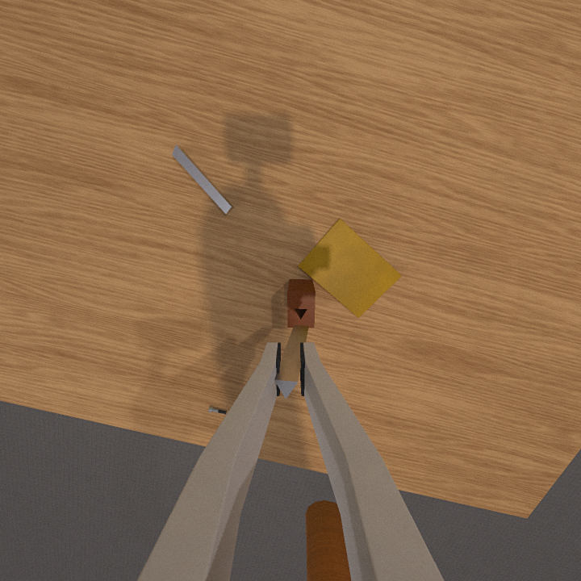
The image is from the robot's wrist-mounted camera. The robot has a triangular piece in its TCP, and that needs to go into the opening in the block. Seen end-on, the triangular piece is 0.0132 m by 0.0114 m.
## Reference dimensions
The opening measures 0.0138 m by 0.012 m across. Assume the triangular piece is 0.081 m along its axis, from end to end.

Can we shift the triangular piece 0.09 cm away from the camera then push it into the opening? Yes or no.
No. Tilt the triangular piece's back end 7 degrees right and 3 degrees away from the camera, pivoting on its tip. Then make that move, and slide it straight in.

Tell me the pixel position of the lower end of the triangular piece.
(301, 329)

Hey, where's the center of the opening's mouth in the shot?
(300, 312)

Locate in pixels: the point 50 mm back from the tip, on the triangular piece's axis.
(293, 358)

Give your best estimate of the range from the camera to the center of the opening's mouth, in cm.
25.0 cm

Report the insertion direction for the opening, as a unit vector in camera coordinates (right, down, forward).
[0.03, -0.27, 0.96]

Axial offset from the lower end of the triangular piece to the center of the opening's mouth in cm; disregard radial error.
Can't tell exactly from this far: about 2.90 to 5.50 cm. A closer look would help.

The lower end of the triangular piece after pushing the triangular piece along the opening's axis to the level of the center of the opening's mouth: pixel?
(300, 311)

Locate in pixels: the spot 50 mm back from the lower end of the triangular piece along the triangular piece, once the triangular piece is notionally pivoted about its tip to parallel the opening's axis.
(302, 362)

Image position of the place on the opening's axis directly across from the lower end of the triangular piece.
(301, 330)
